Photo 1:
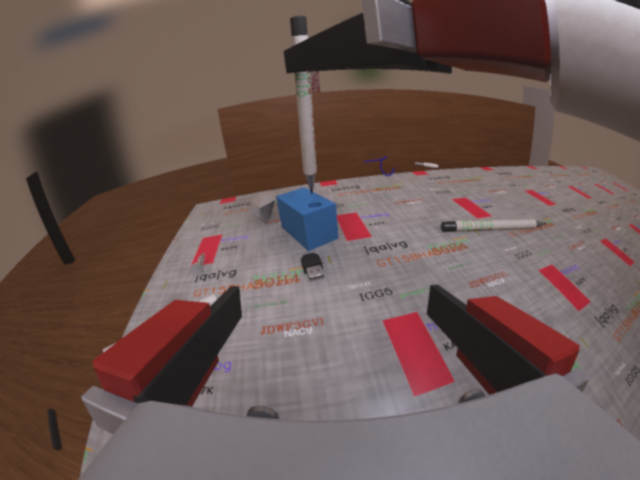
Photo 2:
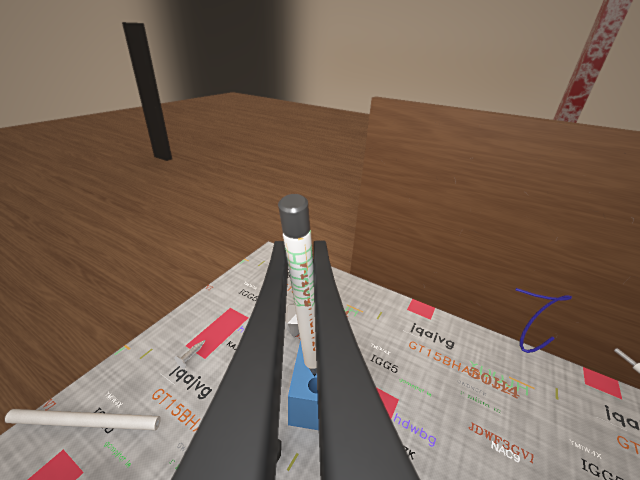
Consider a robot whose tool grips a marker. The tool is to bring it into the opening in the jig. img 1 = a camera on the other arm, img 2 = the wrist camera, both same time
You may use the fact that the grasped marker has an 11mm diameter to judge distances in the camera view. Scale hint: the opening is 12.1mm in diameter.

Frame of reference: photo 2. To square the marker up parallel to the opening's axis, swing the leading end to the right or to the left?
Left
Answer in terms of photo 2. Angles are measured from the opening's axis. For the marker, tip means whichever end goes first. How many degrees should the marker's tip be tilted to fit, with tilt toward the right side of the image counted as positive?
-4°
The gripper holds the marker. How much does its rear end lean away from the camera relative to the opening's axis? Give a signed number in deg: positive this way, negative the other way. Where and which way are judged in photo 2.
-11
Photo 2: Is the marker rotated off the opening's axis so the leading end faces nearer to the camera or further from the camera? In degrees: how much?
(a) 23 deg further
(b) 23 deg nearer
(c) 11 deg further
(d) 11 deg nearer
c
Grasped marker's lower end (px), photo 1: [311, 194]
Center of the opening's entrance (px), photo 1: [314, 204]
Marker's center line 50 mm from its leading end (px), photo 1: [307, 141]
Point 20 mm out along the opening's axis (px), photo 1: [312, 184]
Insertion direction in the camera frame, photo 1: [0.10, 0.84, 0.53]
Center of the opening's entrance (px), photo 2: [316, 385]
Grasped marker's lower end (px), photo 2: [314, 375]
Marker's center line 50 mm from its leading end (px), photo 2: [309, 337]
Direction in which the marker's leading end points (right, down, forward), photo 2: [0.05, 0.73, 0.68]
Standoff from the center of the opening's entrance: 11.1 mm
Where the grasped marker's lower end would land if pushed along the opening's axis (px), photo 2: [314, 385]
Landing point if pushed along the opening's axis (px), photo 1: [313, 205]
